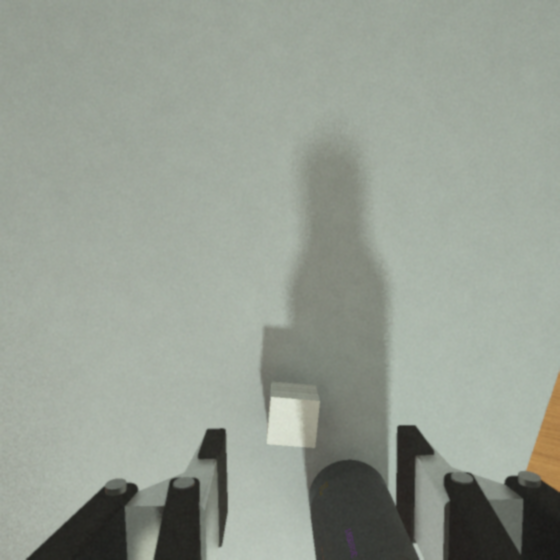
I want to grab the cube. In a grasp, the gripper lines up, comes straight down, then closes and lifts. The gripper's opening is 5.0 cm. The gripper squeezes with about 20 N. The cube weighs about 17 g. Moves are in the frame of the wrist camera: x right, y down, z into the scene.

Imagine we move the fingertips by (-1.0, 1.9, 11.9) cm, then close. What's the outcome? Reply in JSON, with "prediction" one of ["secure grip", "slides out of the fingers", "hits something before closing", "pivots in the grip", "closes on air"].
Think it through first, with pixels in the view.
Open fingertips: (234, 416) and (324, 414)
Their height above the table: 2.2 cm
Way in: clear.
The fingers overlap it by 0.5 cm from their tips.
Width at the pads: 2.6 cm
Once gripped, the pads press on it head-on.
Weight: about 17 g
Center of mass: (292, 413), 0.3 cm horizontally from the middle of where it's gripped
The pads can hold that.
Answer: {"prediction": "secure grip"}

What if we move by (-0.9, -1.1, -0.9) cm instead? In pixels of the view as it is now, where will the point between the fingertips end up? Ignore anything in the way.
(281, 444)

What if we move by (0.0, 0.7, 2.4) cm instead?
(307, 461)

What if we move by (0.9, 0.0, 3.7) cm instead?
(327, 428)

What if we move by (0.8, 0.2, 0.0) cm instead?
(338, 475)

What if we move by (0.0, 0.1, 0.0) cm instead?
(311, 471)

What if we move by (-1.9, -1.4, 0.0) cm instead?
(249, 421)

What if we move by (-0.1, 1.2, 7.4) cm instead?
(298, 429)
